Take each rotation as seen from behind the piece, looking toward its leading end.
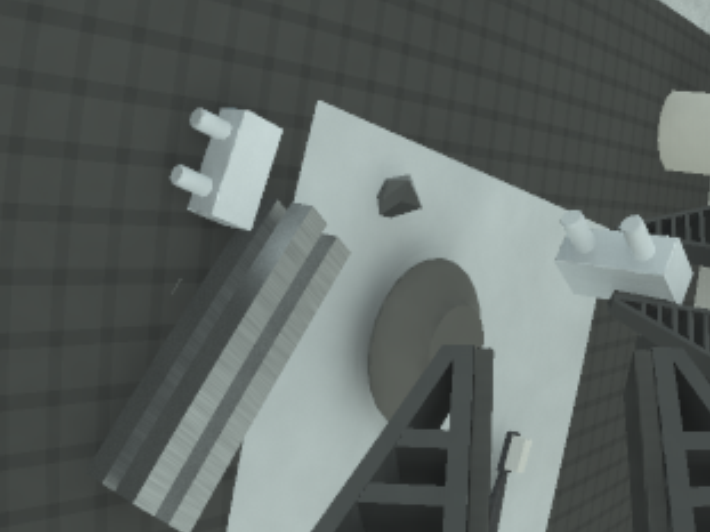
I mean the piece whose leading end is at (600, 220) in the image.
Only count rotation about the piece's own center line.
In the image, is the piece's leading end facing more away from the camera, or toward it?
toward

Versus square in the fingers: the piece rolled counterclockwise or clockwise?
counterclockwise
